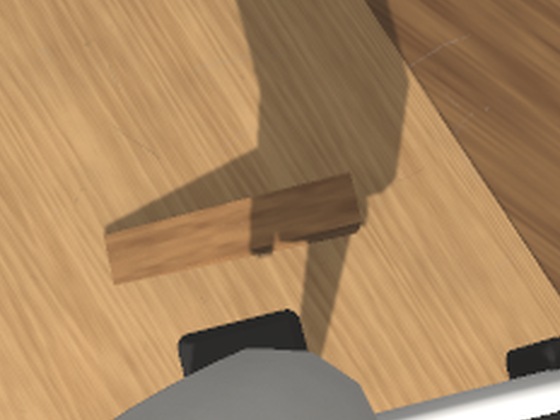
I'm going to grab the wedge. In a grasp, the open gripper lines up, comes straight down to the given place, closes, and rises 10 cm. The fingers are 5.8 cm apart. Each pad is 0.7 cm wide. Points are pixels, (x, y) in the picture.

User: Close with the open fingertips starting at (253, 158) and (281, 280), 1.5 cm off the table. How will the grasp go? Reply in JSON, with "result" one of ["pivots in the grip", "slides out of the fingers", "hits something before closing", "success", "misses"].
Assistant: {"result": "success"}
